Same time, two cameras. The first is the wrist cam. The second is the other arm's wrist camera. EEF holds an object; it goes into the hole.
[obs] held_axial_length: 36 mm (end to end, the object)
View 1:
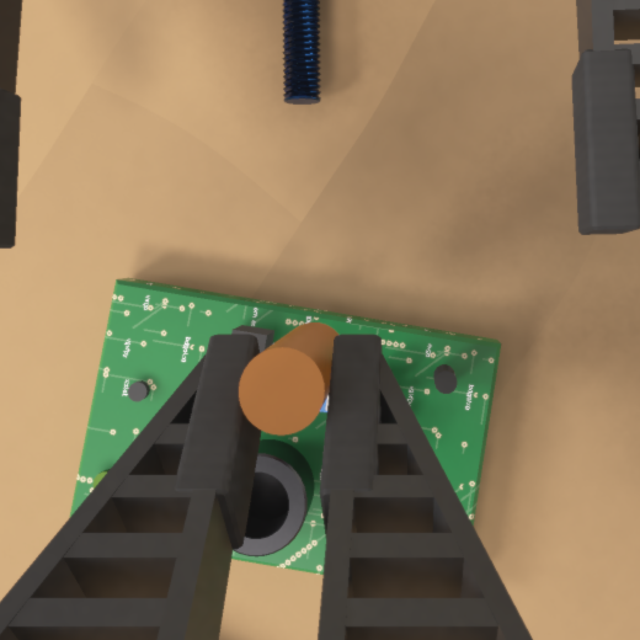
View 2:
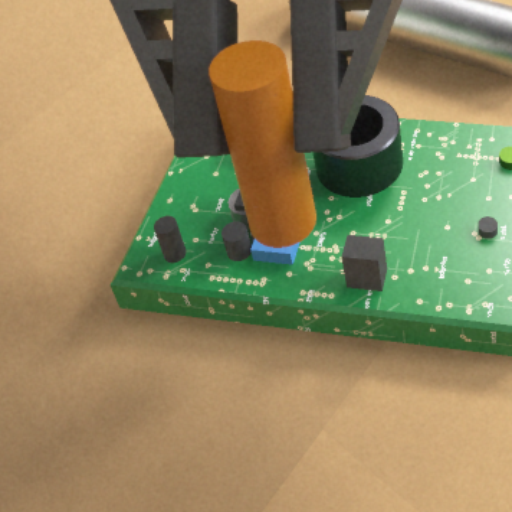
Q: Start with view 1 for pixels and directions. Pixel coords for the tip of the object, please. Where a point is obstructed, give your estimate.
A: (313, 355)
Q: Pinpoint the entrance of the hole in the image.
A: (256, 505)
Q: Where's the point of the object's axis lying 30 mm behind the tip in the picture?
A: (288, 383)
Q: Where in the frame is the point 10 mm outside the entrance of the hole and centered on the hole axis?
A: (245, 524)
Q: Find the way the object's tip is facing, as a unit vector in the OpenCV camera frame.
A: [0.00, 0.09, 1.00]
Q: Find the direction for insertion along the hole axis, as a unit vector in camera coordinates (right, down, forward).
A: [0.00, 0.09, 1.00]
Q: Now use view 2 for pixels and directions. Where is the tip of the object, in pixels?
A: (283, 220)
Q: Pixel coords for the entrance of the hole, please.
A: (354, 124)
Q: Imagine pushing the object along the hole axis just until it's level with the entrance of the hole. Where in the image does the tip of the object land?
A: (286, 237)
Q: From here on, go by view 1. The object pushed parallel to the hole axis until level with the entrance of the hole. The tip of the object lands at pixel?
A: (316, 351)
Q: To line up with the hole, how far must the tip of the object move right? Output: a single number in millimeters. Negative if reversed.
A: -10.6
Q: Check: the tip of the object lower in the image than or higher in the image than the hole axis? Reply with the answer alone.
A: higher
